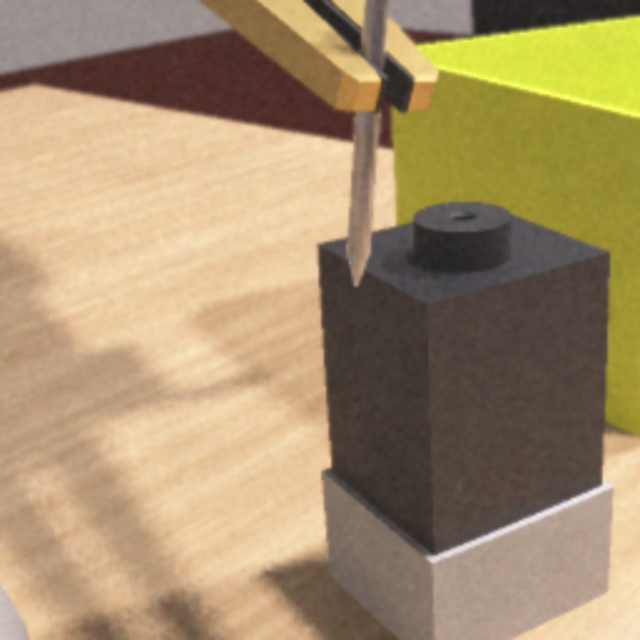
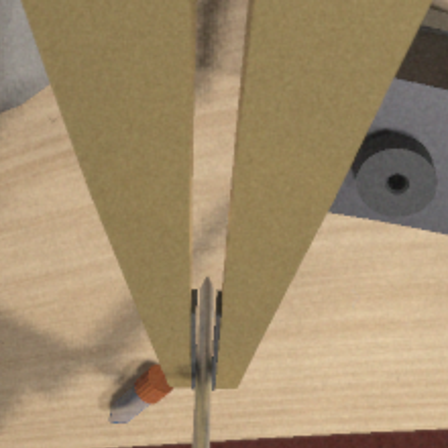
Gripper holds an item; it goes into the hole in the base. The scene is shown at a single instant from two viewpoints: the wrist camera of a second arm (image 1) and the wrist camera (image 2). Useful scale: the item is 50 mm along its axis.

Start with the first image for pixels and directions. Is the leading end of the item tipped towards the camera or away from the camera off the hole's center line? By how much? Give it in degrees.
4° towards
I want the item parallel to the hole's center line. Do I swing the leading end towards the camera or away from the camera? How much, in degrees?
4° away
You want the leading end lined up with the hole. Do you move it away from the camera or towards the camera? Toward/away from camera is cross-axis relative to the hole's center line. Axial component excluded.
Away
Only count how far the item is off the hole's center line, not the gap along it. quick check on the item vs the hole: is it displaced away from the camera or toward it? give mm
toward the camera, 41.0 mm
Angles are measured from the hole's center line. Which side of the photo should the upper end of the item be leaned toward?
The left.
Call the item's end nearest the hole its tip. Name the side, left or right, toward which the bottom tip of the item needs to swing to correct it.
right
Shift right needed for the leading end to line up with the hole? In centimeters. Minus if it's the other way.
1.49
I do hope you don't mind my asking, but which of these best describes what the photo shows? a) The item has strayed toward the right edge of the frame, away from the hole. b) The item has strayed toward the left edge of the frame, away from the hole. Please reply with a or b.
b
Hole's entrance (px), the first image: (462,216)
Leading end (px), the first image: (356,286)
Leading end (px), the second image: (207,276)
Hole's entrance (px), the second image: (397,183)
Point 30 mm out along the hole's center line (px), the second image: (410,280)
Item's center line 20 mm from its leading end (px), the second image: (204,342)
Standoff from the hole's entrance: 0.46 cm
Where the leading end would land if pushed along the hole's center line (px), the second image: (210,263)
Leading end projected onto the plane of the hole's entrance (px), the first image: (357,320)
